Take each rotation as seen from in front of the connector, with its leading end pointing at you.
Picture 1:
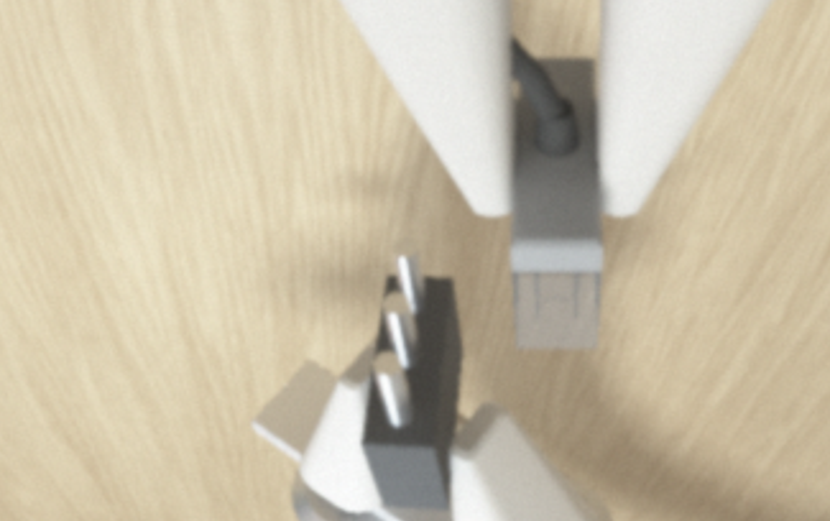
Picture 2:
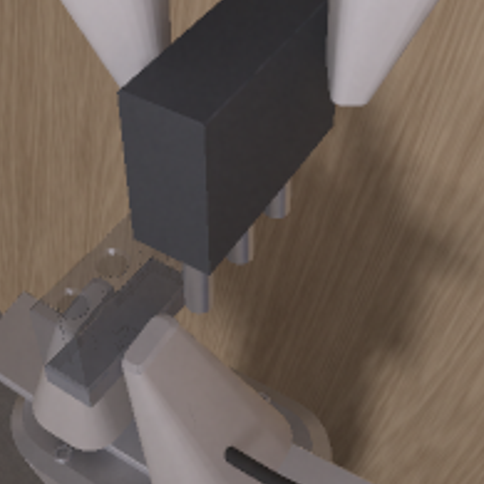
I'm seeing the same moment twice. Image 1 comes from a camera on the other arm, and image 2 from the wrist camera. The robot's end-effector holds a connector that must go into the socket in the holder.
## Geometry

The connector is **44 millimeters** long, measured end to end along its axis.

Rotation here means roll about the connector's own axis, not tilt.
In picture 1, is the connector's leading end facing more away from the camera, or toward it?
Toward
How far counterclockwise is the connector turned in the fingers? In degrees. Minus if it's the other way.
+31
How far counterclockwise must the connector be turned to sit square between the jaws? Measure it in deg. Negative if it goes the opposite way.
-31
